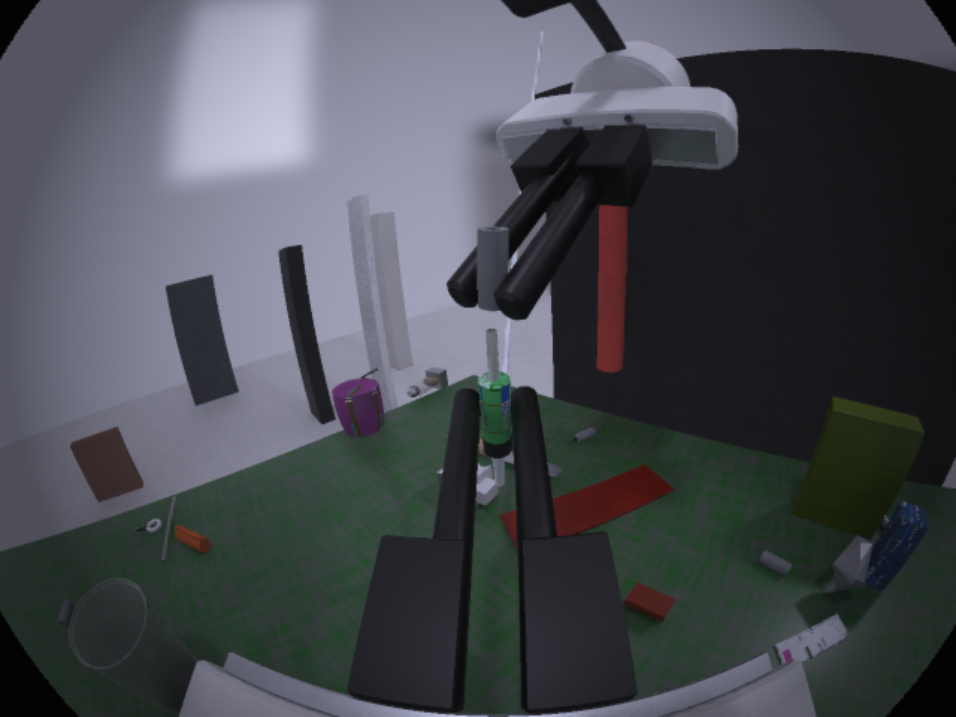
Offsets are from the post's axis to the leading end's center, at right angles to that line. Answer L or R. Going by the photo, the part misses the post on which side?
R
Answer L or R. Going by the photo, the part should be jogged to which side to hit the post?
L
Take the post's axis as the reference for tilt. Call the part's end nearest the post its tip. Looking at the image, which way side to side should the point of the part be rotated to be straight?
Right
